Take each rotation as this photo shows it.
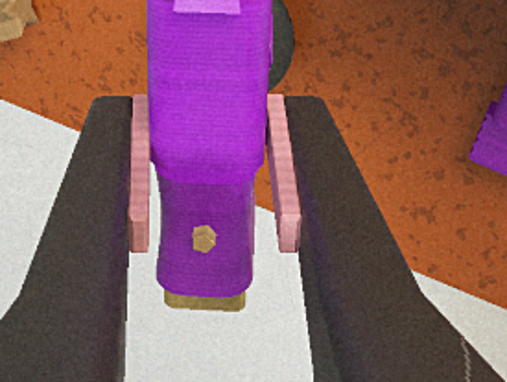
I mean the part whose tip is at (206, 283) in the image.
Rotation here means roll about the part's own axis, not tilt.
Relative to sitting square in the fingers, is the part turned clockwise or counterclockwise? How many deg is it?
Clockwise, 5°
